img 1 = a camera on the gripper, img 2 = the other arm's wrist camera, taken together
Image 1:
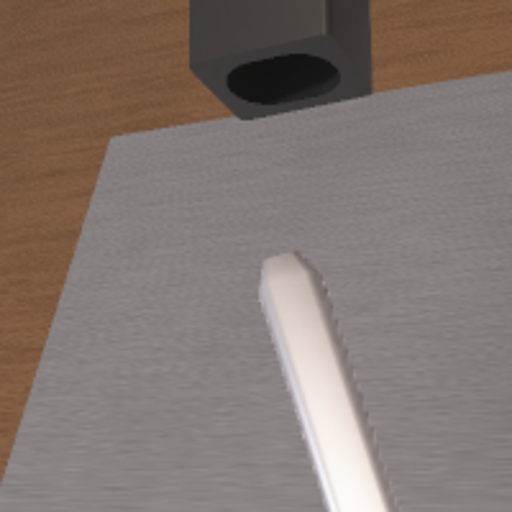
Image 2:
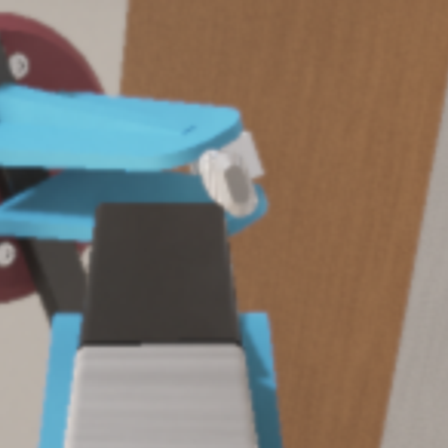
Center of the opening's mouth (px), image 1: [283, 80]
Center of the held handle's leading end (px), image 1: [281, 259]
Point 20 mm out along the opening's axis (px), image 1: [285, 231]
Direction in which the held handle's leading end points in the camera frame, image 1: [-0.32, -0.91, 0.28]
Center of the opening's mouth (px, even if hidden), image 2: [160, 281]
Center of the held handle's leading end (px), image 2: [237, 184]
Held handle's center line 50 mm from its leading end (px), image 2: [217, 176]
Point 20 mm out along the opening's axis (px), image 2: [160, 220]
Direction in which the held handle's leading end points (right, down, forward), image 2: [0.04, -0.02, -1.00]
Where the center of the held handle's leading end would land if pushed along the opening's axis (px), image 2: [246, 238]
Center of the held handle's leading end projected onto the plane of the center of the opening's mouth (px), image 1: [279, 124]
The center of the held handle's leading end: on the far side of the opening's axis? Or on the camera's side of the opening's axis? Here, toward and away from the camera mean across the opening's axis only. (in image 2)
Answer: Camera's side
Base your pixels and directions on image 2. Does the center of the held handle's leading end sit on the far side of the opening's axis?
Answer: No
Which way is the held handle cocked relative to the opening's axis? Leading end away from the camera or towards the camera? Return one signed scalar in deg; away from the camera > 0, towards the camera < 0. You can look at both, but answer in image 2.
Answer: -17
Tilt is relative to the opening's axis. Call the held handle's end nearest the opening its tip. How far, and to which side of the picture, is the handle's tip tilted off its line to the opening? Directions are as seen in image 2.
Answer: 2° to the right
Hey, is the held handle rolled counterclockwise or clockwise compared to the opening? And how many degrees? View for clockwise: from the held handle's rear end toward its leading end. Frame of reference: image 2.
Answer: Clockwise, 18 degrees
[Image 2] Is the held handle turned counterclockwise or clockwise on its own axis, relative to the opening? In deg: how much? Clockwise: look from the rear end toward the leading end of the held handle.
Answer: Clockwise, 18 degrees
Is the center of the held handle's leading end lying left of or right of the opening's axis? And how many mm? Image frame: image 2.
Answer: Right, 10 mm
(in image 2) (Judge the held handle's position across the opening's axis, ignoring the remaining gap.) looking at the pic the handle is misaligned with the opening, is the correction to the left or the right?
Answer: to the left
